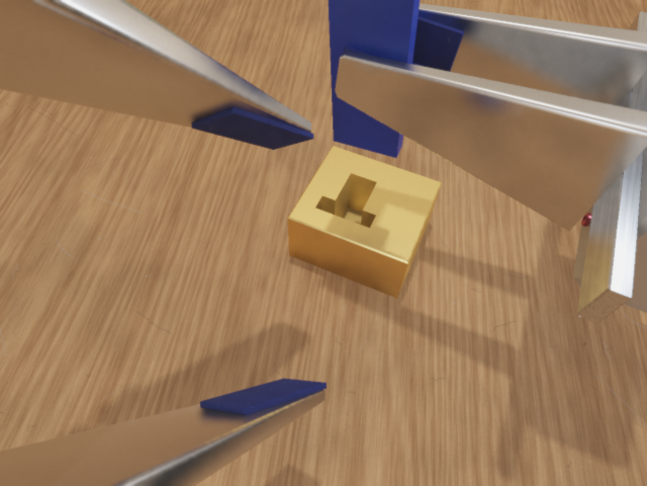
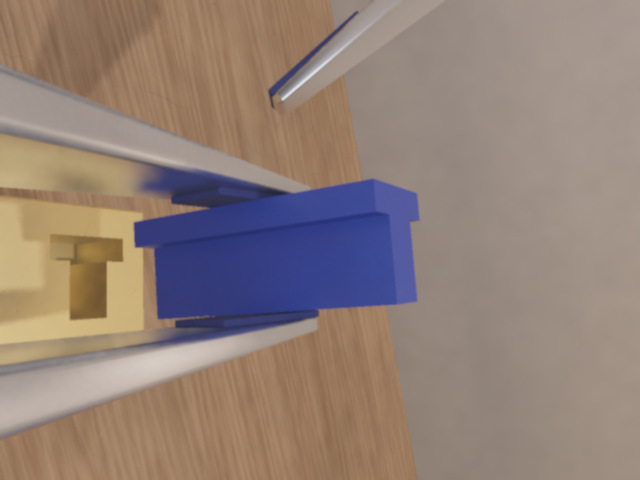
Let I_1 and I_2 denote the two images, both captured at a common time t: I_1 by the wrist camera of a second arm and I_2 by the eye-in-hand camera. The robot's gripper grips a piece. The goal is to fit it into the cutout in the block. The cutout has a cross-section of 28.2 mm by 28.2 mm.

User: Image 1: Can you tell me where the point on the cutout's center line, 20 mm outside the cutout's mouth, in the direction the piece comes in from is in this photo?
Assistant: (356, 168)
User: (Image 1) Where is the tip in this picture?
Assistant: (375, 127)
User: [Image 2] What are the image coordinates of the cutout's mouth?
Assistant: (88, 277)
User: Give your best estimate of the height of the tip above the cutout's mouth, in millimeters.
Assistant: 47 mm
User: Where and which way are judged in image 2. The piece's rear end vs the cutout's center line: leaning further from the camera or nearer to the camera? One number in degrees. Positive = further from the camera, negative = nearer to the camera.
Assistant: 3.7
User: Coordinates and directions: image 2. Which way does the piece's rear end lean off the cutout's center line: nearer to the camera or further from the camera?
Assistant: further
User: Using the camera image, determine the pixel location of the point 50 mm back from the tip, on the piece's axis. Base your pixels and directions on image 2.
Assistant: (323, 253)
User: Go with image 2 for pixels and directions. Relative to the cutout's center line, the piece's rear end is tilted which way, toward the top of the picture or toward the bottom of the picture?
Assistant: up
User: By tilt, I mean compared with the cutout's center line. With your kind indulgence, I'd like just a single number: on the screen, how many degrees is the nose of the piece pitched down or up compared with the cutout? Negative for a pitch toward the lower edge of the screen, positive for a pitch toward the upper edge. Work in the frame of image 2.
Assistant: -1.9°
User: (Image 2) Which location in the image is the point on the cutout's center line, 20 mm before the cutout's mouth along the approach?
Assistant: (127, 274)
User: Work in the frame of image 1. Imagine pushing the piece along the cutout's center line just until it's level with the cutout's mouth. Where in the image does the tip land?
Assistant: (364, 200)
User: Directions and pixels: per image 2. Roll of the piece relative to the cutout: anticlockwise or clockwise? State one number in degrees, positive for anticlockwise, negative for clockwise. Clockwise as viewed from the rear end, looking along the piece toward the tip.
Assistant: 0.9
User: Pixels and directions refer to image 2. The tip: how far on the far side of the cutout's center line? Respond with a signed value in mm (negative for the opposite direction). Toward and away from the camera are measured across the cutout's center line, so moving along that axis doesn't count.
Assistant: -6
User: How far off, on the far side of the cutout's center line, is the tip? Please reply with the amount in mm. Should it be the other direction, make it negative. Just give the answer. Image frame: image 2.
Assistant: -6
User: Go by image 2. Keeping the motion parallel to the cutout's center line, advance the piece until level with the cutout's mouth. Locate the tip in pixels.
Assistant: (73, 278)
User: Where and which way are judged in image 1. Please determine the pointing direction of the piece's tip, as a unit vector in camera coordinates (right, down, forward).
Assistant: [0.04, 0.56, 0.83]
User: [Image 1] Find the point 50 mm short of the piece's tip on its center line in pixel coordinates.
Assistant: (382, 11)
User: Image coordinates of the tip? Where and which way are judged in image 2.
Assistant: (171, 271)
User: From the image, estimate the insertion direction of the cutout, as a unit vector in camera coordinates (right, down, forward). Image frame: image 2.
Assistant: [-0.84, 0.08, 0.54]
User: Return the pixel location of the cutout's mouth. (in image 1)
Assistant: (353, 197)
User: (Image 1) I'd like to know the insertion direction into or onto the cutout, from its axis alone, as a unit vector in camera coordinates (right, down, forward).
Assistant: [-0.03, 0.57, 0.82]
